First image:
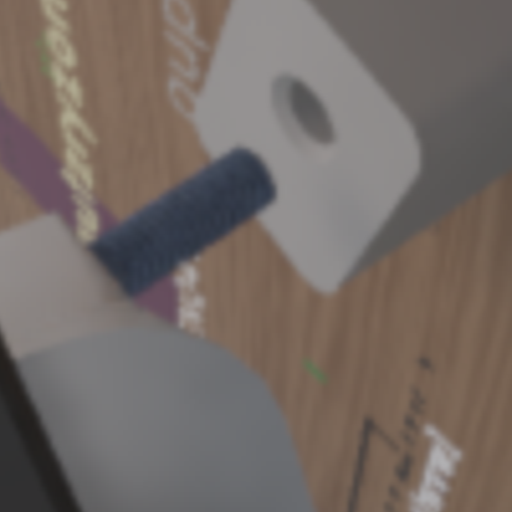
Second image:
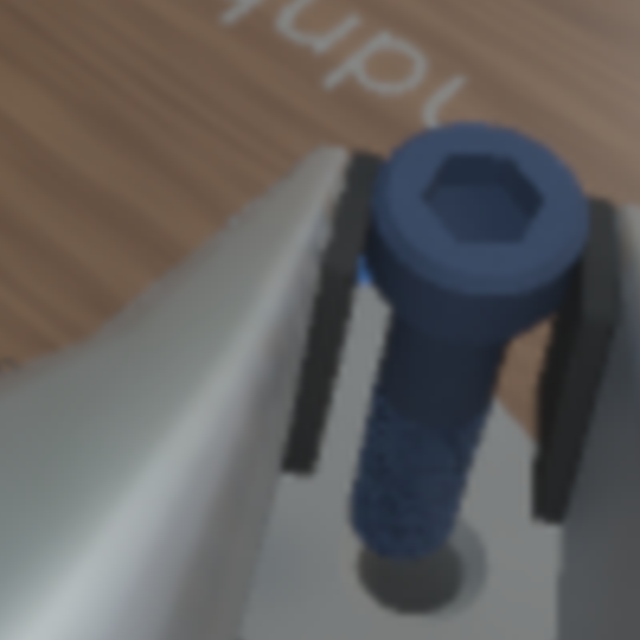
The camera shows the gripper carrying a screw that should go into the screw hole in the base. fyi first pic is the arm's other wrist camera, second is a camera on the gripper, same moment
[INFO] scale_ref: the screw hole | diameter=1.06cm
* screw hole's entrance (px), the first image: x=302, y=119
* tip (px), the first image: x=253, y=175
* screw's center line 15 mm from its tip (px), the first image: x=174, y=228
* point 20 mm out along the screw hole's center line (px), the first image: x=195, y=182
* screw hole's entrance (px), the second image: x=413, y=560
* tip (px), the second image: x=400, y=515
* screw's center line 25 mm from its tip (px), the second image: x=434, y=387
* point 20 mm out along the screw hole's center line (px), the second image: x=442, y=456
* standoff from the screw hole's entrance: 12.2 mm
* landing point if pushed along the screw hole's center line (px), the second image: x=384, y=576
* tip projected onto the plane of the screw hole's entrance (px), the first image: x=317, y=136
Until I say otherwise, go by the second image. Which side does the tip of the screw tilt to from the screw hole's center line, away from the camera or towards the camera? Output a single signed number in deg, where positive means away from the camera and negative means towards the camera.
5
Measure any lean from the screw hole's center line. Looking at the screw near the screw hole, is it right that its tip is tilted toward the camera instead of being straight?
No
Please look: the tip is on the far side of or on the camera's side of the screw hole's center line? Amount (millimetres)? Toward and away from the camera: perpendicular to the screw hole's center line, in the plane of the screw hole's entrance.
2.7 mm to the camera's side
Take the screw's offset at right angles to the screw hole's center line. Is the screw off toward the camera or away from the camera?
toward the camera
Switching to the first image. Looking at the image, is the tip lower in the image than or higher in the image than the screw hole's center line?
lower
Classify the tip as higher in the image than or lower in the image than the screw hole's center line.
lower
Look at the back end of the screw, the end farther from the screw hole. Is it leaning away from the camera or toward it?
Toward it
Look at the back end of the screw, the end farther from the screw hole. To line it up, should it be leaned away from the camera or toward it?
Away
